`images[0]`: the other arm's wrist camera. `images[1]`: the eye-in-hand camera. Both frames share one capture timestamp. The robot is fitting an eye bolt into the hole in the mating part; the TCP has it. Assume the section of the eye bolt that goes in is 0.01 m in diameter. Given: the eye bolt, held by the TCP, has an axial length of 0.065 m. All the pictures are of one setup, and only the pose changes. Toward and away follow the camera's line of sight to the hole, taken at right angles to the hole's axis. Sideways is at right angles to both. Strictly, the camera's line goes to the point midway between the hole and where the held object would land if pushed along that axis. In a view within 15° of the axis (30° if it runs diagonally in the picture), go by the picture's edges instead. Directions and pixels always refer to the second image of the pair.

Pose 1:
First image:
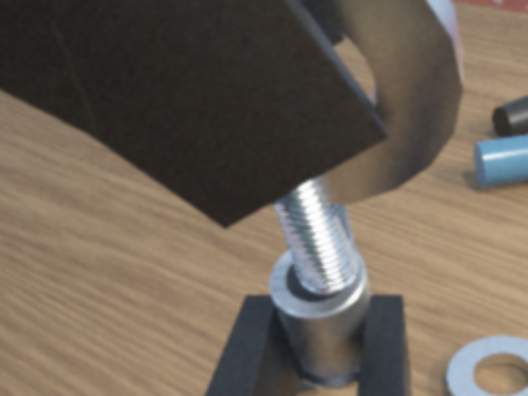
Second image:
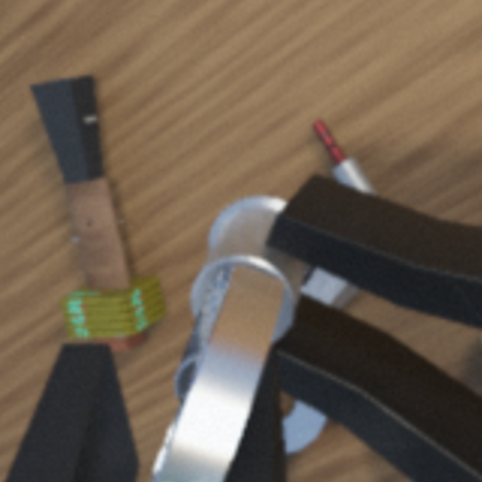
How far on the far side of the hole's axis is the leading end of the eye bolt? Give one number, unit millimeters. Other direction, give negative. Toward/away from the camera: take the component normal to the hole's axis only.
-1.9
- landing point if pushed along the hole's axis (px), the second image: (242, 293)

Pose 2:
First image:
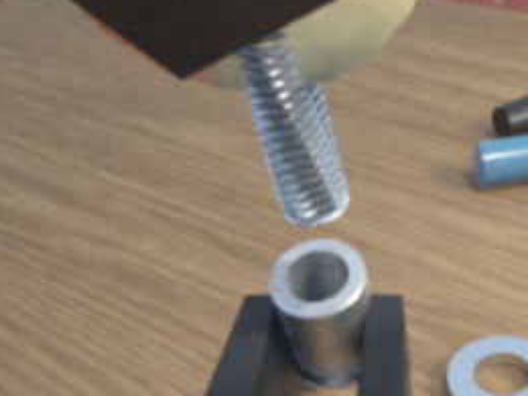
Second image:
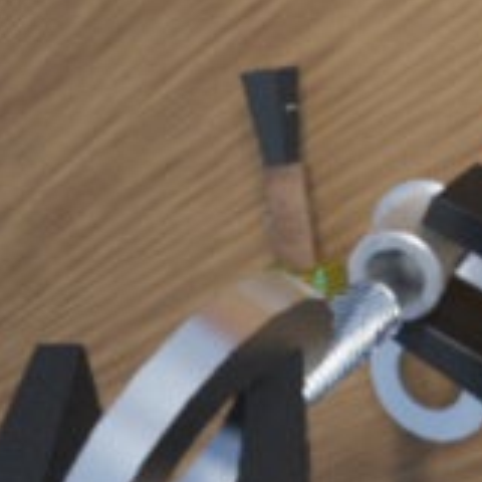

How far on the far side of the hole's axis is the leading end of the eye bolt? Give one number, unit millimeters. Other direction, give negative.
-3.0
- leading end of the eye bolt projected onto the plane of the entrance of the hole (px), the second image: (401, 263)

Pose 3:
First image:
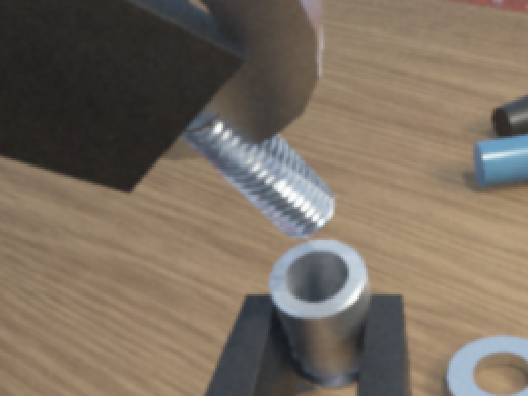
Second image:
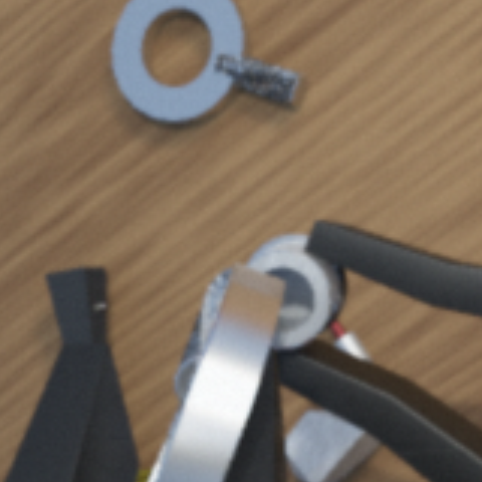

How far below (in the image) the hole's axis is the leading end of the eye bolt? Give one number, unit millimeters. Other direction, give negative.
-1.7
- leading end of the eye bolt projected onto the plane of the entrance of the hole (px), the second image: (250, 289)

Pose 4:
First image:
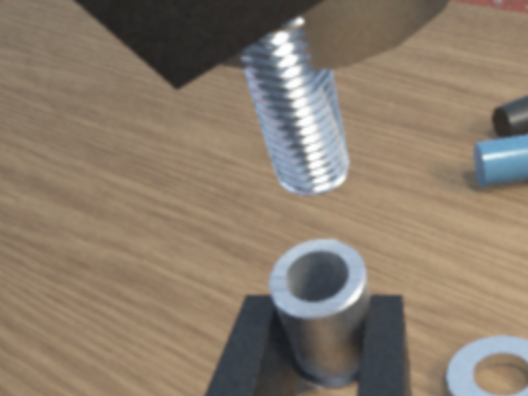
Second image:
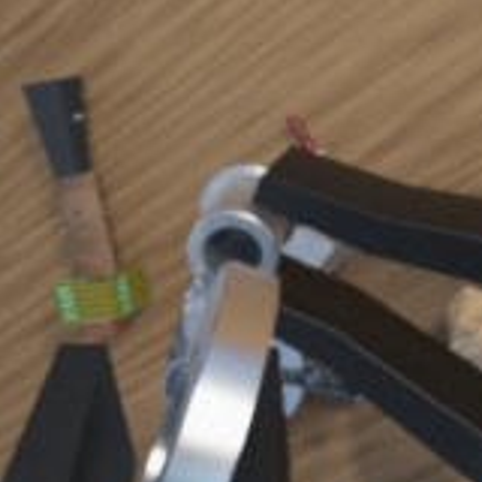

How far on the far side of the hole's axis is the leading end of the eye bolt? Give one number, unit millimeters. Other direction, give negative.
-4.1
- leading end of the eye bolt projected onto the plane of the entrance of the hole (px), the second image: (243, 236)

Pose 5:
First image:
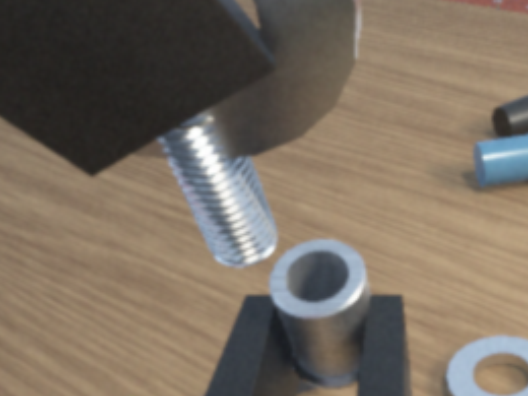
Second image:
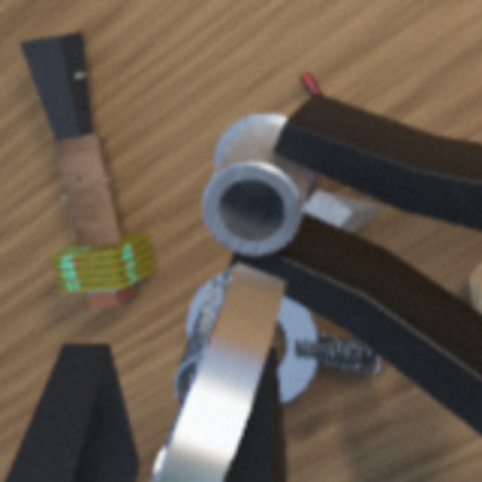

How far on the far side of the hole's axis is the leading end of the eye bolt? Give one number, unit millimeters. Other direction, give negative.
+8.2
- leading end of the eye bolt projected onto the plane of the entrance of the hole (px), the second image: (252, 260)

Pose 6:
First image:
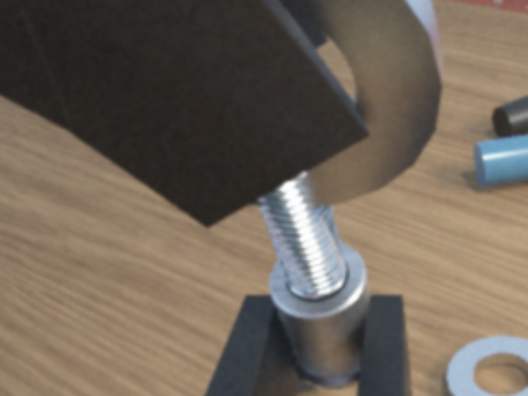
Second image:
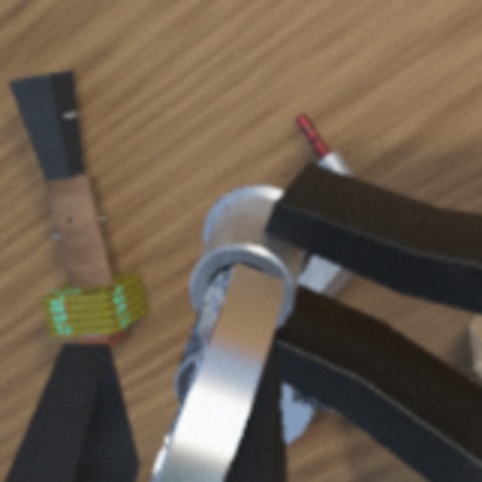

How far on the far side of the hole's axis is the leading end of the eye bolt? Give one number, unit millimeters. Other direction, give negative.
0.0
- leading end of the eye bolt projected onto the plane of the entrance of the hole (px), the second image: (241, 294)
